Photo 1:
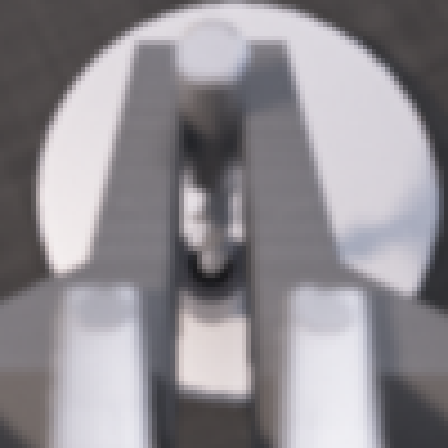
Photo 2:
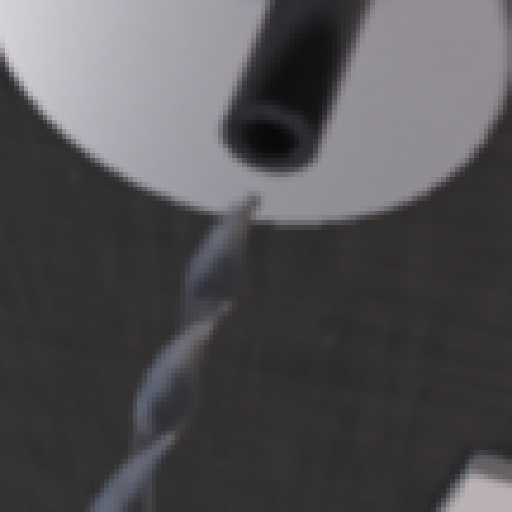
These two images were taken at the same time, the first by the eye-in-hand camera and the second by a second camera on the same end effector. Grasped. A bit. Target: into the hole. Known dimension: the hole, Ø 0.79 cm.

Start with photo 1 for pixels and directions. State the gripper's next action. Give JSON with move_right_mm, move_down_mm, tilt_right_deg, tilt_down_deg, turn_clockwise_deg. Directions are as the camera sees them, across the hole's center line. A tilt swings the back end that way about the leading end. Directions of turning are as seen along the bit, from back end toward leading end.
{"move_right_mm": -0.1, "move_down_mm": -0.2, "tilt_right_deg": 0, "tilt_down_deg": 1, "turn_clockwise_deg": 0}
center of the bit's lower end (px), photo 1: (210, 253)
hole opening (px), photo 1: (210, 263)
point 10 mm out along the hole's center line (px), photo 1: (210, 253)
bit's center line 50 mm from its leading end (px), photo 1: (211, 170)
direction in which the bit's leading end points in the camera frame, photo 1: [0.06, 0.42, 0.91]
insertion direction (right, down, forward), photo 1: [0.06, 0.40, 0.92]
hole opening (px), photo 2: (267, 141)
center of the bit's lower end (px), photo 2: (243, 206)
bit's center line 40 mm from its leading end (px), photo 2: (138, 474)
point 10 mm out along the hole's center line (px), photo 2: (245, 201)
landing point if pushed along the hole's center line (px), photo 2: (268, 140)
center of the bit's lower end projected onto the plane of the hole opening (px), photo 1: (211, 265)
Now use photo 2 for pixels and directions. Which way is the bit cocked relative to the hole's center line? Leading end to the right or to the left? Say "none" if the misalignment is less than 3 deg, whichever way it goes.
none
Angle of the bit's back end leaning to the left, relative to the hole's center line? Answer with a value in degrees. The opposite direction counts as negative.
+1
